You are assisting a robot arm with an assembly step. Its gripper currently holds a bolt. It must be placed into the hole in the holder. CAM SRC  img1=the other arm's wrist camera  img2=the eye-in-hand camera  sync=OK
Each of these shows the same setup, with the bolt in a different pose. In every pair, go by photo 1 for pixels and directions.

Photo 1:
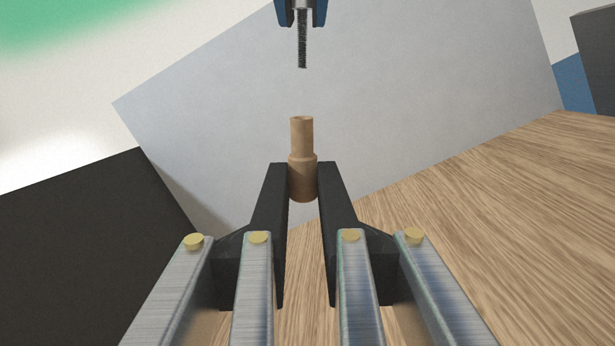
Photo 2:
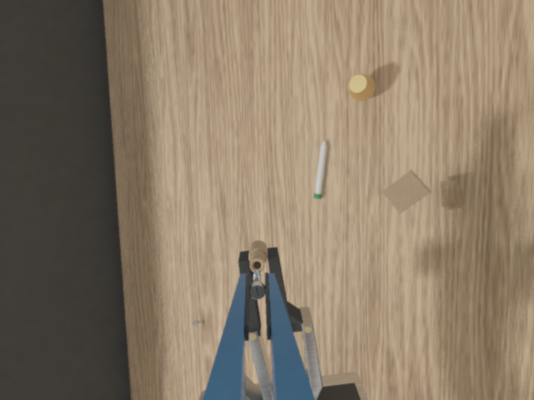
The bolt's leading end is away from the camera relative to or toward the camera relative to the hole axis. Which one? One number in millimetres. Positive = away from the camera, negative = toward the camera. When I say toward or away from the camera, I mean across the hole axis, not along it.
2
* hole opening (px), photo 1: (301, 117)

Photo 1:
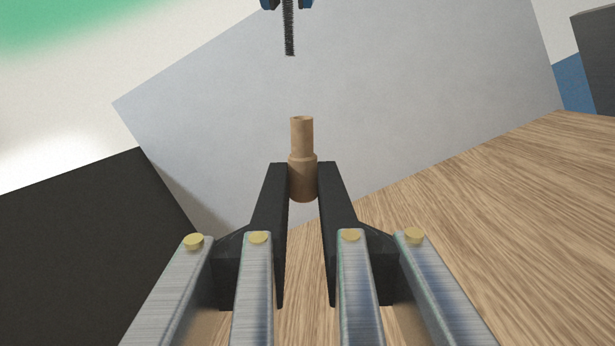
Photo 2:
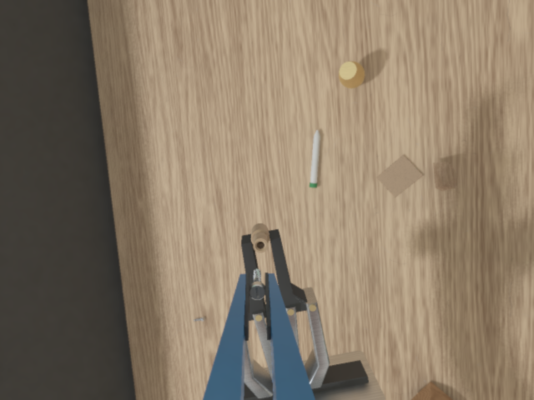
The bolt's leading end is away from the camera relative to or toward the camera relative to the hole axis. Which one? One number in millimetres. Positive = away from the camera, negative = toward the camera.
-7
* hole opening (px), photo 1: (301, 117)

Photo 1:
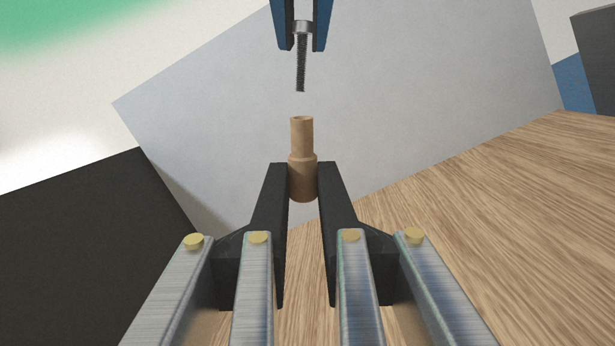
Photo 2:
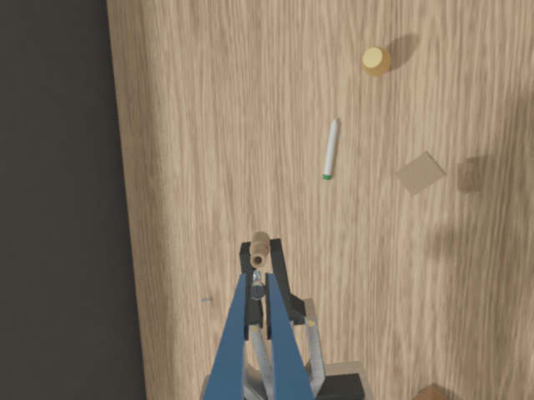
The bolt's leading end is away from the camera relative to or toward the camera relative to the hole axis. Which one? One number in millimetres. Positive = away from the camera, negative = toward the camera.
-3
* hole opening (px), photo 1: (301, 117)

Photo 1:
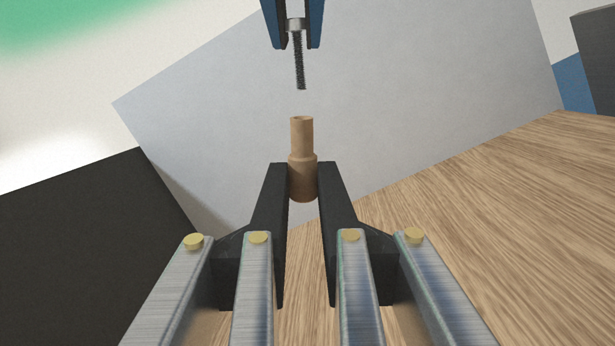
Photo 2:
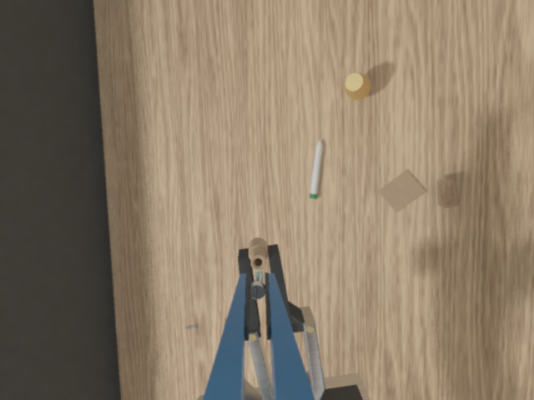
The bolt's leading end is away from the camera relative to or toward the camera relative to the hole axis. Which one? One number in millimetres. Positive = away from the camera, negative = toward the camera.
-2
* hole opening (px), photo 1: (301, 117)

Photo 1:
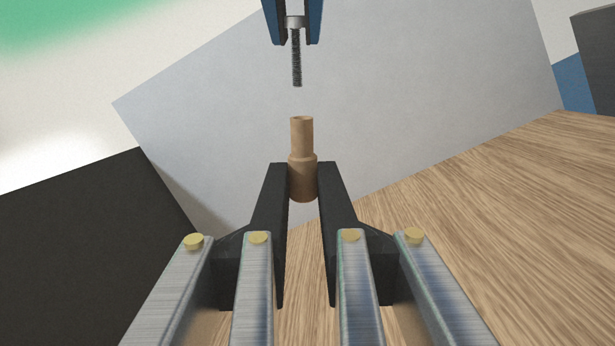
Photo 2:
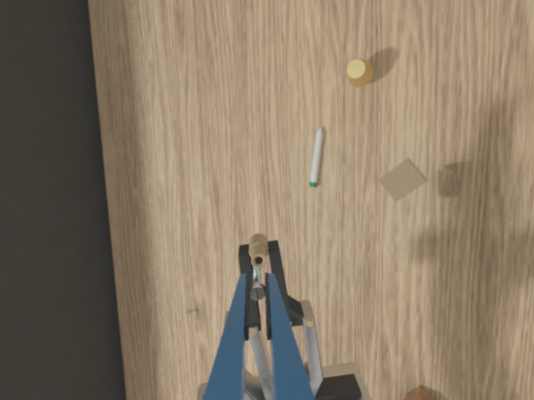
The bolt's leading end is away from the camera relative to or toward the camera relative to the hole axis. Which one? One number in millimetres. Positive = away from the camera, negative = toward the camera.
0
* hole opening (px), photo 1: (301, 117)
